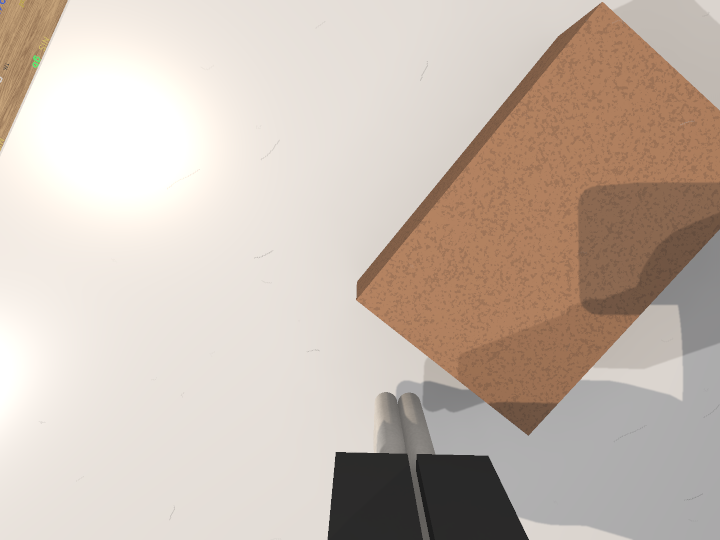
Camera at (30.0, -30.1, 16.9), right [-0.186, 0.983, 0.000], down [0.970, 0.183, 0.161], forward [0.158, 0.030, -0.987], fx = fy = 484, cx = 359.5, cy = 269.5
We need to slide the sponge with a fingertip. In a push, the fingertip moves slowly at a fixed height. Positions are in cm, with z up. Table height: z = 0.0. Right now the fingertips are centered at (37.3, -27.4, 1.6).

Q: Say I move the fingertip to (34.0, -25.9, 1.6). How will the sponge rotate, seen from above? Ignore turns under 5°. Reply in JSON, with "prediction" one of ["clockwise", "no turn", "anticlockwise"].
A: {"prediction": "no turn"}

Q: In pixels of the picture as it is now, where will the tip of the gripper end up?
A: (462, 337)

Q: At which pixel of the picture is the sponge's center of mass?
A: (543, 230)

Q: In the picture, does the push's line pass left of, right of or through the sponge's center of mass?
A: Through it

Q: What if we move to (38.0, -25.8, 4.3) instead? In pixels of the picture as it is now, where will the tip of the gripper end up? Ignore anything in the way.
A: (454, 499)
